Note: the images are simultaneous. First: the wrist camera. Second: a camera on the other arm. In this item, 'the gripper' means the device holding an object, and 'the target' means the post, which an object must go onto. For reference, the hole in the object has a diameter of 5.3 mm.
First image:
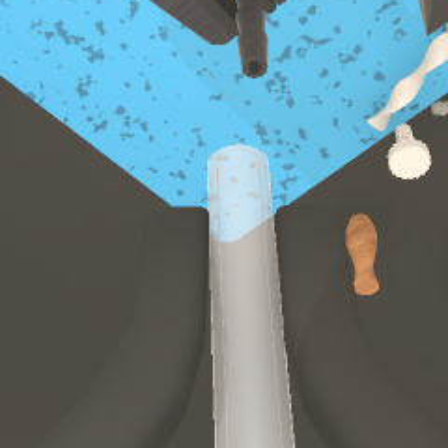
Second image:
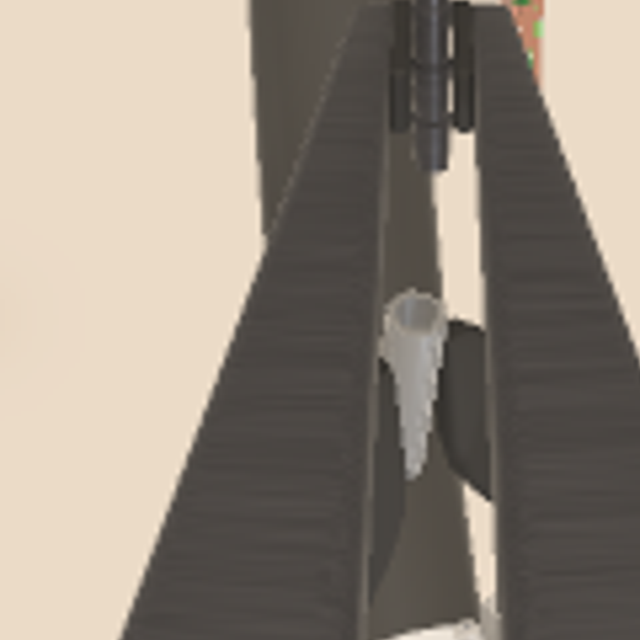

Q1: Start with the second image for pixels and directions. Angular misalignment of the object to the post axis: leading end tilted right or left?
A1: Right

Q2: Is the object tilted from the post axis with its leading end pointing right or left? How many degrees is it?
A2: Right, 5.4°

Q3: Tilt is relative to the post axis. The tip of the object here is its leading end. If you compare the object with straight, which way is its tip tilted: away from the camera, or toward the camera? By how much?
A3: Toward the camera, 9.0 degrees

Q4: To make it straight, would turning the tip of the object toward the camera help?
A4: No

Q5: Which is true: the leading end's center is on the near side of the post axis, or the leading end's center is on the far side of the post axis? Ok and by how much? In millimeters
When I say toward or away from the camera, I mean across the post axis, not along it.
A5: Near side, 2.5 mm

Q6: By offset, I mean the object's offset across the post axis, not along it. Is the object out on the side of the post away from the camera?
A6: No

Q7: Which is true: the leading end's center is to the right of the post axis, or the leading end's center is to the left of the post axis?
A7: Left

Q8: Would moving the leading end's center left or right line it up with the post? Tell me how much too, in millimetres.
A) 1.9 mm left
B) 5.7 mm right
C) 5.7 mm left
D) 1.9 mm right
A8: D
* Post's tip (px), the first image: (254, 67)
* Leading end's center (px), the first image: (237, 162)
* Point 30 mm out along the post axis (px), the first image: (265, 220)
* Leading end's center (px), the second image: (416, 312)
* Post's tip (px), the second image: (431, 165)
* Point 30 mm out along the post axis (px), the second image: (431, 350)
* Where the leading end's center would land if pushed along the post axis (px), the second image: (415, 177)
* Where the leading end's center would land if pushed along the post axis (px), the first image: (234, 63)

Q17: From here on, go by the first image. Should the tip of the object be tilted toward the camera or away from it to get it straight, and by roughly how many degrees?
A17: Away from the camera, 10.5°

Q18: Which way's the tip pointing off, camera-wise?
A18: Toward the camera.
